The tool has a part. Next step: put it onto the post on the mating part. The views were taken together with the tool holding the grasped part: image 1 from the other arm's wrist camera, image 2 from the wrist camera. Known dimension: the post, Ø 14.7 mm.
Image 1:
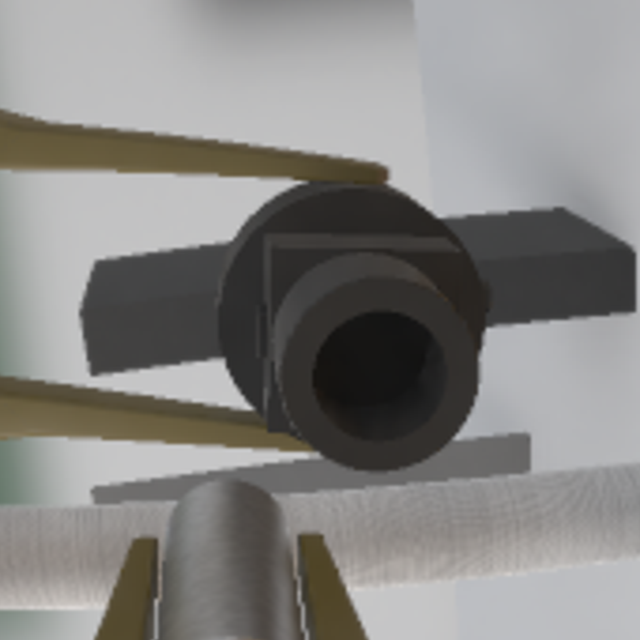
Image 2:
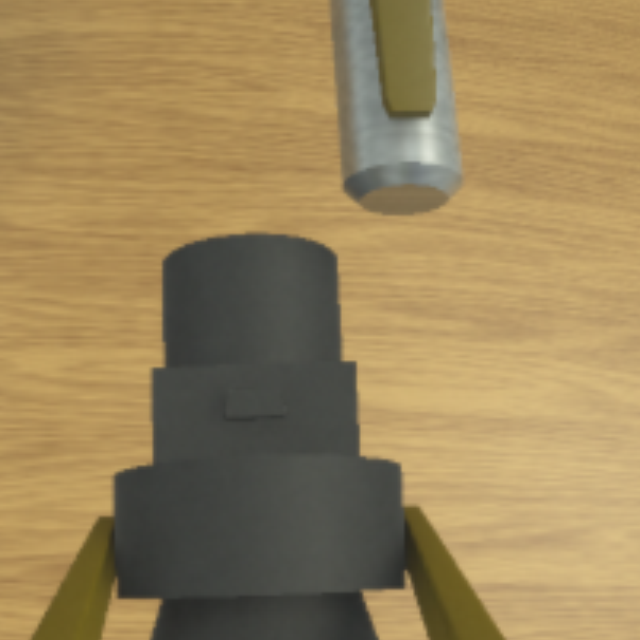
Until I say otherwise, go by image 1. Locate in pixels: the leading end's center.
[380, 377]
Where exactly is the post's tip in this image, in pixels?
[227, 531]
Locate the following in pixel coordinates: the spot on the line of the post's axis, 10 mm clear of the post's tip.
[226, 501]
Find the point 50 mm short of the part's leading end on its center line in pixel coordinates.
[338, 292]
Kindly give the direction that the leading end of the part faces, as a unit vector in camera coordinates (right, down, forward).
[0.00, 0.42, -0.91]
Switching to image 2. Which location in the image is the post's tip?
[404, 200]
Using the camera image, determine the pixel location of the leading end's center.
[249, 261]
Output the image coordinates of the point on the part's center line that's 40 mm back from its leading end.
[260, 556]
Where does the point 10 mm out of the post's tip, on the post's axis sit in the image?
[409, 278]
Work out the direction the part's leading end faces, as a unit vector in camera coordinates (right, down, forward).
[-0.04, -1.00, 0.02]
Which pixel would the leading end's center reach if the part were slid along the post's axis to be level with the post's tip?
[249, 249]
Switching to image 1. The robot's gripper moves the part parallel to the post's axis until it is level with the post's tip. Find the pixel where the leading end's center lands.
[382, 381]
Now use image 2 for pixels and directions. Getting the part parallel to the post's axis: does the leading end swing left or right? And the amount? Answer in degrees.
0°
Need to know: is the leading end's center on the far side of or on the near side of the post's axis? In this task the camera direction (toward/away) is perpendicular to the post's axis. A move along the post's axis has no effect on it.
Far side
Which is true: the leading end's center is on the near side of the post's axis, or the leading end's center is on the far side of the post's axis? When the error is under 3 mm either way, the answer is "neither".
Far side
